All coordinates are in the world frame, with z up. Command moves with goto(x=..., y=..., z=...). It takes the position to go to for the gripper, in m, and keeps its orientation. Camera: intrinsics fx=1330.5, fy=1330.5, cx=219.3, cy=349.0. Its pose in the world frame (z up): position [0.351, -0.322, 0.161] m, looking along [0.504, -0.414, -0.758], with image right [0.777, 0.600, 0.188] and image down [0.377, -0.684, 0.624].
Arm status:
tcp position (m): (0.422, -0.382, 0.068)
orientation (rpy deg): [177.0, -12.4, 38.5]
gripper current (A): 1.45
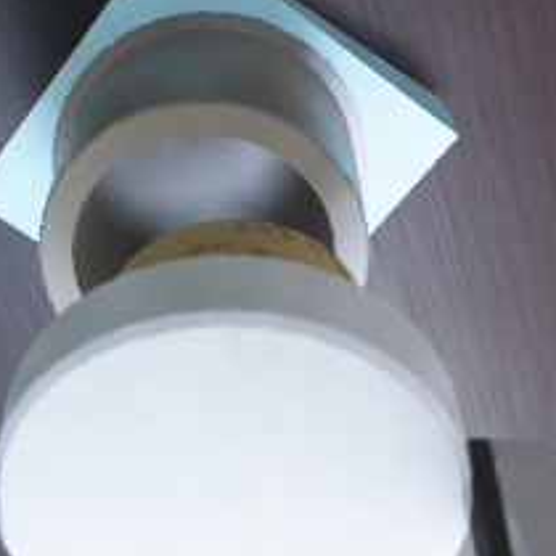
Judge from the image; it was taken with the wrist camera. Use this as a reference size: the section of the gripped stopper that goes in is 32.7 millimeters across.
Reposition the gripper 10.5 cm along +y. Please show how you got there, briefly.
Now at (0.422, -0.382, 0.068)
Move by (0.000, 0.105, 0.000)
x: 0.422 + 0.000 = 0.422
y: -0.382 + 0.105 = -0.277
z: 0.068 + 0.000 = 0.068
Answer: goto(x=0.422, y=-0.277, z=0.068)
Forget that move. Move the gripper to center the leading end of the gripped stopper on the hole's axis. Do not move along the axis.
goto(x=0.419, y=-0.386, z=0.067)
